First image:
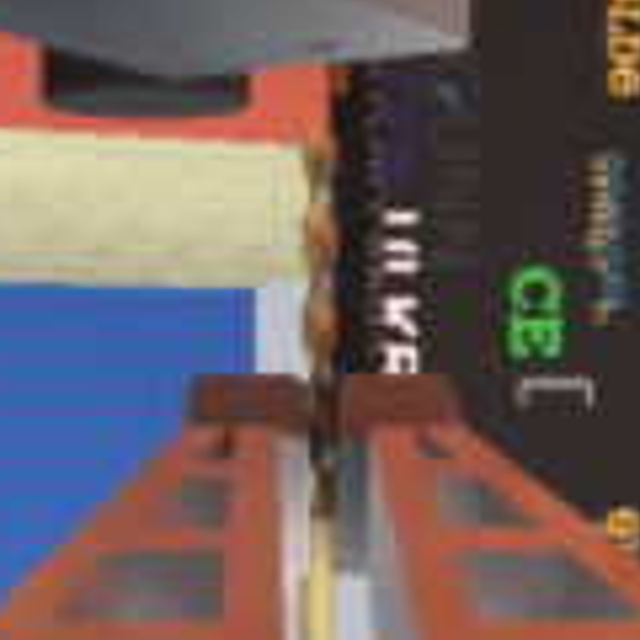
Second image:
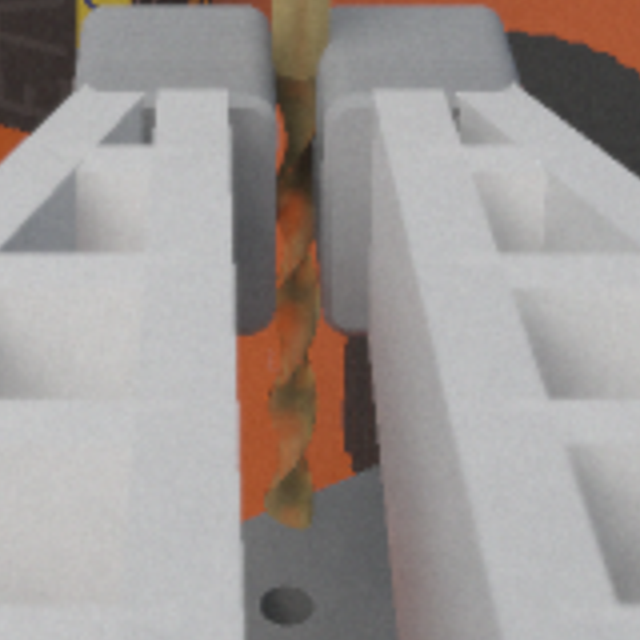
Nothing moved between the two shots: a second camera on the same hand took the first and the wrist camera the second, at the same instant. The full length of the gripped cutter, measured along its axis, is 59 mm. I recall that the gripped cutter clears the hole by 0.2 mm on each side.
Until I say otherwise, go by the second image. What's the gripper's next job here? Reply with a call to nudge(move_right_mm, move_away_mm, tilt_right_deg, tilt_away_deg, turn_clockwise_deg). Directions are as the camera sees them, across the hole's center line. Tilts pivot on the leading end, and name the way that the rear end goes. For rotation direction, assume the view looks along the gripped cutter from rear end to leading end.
nudge(0.0, 0.0, 0, 0, 0)

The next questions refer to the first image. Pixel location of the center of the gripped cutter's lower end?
(318, 132)

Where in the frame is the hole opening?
(318, 46)

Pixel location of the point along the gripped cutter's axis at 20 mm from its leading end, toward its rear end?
(317, 368)

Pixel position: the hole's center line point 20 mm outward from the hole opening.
(318, 282)

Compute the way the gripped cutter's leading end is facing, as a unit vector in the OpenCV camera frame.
[0.00, -1.00, -0.04]

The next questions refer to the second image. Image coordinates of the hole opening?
(286, 605)

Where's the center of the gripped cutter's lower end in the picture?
(288, 517)

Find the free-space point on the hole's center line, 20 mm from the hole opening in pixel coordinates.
(292, 353)

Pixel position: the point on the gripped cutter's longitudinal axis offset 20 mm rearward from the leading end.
(295, 252)

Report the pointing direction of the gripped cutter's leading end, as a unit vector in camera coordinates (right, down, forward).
[0.00, 0.80, 0.61]

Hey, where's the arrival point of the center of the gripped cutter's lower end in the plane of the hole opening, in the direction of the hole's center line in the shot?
(286, 605)

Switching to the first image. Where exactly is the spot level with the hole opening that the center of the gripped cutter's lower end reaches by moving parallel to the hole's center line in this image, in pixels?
(318, 46)
